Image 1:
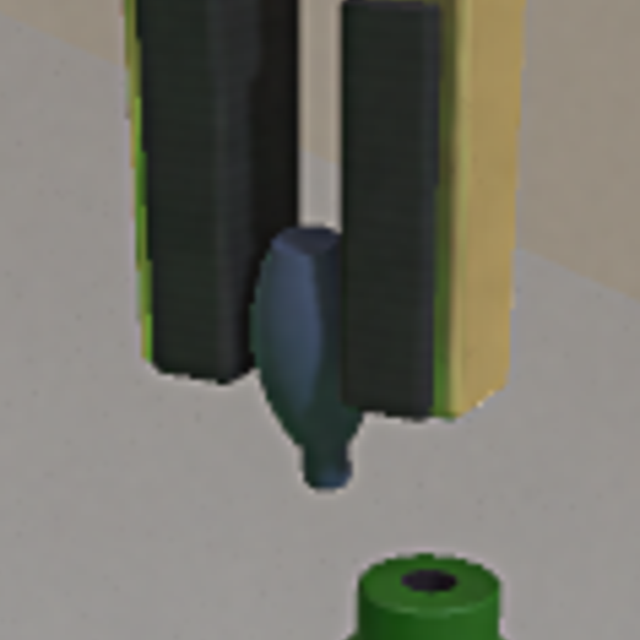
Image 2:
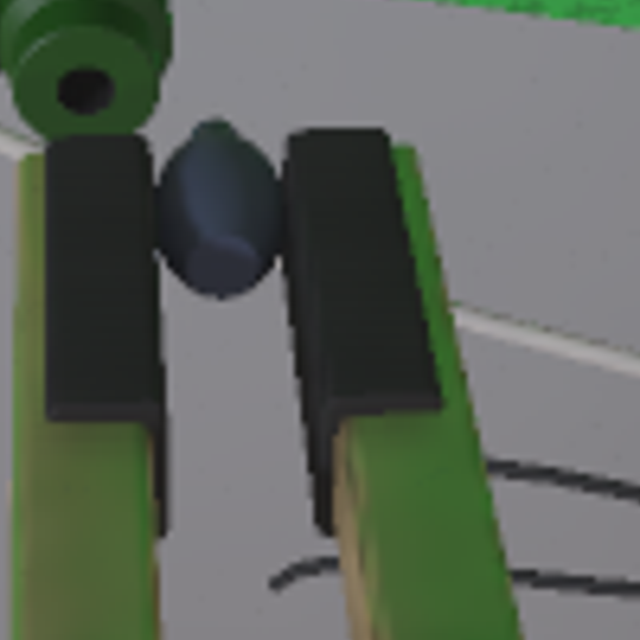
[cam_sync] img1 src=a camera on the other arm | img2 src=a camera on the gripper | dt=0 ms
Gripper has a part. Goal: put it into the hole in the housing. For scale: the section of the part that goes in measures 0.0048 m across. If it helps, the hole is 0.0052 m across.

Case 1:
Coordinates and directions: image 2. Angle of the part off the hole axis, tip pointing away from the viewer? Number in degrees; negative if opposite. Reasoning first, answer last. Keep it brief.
If it were straight, the part would be seen about 37° from end-on
It's seen about 24° from end-on
Its tail end leans 37 - 24 = 13° toward the viewer, so its tip points away from the viewer
Final answer: 13
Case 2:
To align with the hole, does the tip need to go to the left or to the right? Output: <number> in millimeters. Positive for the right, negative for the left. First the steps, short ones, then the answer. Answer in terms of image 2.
Tip at [214, 142], hole at [86, 91]
Gap along the axis ≈ 8.3 mm
Pushed straight in, it lands at [209, 89]
Its miss has a component of 123.0 px to the right
Scale that way ≈ 10.6 px/mm
Offset = 123.0 / 10.6 = 11.6 mm
Final answer: -11.6
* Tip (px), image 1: [327, 478]
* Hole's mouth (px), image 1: [429, 581]
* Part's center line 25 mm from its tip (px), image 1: [306, 241]
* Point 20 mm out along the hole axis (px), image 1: [436, 382]
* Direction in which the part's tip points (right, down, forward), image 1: [0.08, 0.76, 0.65]
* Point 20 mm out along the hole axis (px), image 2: [89, 223]
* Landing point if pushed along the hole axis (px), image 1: [327, 556]
